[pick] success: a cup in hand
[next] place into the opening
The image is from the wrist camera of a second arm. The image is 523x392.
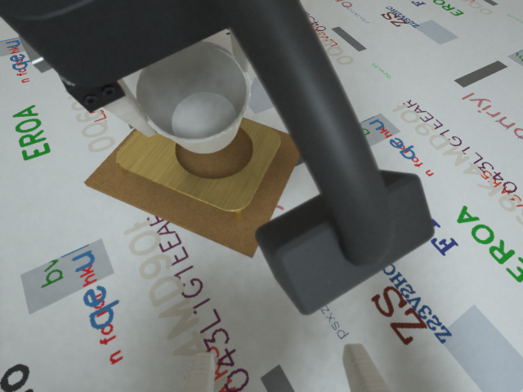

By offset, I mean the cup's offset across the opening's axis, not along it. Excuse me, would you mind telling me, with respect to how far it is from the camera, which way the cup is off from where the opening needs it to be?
Too far from the camera

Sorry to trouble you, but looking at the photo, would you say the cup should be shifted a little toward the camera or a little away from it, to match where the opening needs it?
toward

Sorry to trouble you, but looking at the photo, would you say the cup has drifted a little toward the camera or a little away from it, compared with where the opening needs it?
away

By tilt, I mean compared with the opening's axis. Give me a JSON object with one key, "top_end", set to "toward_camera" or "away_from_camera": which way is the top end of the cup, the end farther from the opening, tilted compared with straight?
{"top_end": "toward_camera"}

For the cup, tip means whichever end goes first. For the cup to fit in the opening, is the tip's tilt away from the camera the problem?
Yes

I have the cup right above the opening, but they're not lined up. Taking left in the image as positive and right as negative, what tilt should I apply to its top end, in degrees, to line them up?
-5.5°

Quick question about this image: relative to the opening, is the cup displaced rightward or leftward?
It's displaced leftward.

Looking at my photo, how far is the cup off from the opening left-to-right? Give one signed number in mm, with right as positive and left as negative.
-5.3 mm
